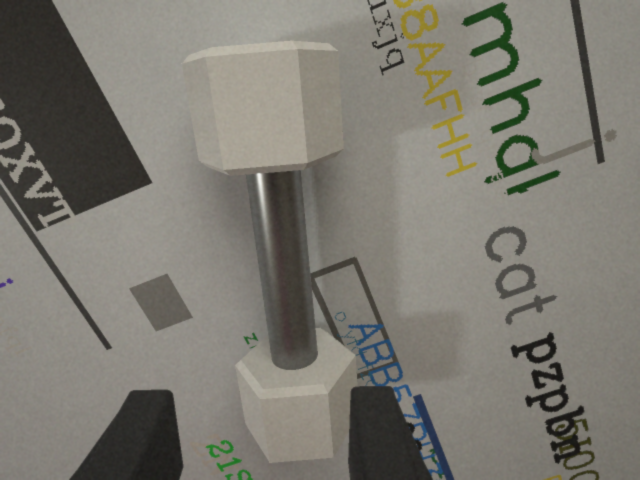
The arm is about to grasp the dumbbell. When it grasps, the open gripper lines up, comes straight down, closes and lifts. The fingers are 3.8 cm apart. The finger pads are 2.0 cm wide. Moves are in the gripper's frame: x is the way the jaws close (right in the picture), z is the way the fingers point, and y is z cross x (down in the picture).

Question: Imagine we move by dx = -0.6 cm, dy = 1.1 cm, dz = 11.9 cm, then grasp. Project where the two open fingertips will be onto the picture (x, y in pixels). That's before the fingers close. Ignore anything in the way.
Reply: (237, 263) and (314, 262)

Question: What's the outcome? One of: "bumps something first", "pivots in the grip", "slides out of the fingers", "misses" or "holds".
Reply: holds
